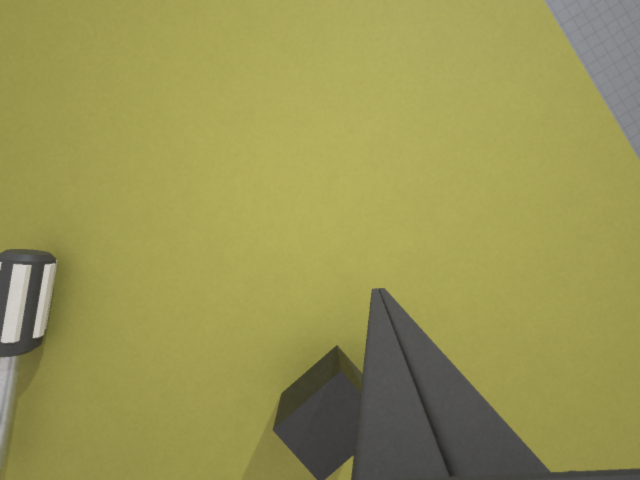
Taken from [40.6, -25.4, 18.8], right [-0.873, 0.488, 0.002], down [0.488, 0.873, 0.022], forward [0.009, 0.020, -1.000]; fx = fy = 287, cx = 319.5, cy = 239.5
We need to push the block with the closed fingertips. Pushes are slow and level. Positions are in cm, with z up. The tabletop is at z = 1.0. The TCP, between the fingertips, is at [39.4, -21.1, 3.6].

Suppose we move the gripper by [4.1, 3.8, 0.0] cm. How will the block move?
It slides along with almost no turn.

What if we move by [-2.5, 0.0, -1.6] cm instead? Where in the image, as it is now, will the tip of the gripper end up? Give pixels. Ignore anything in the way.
[409, 267]
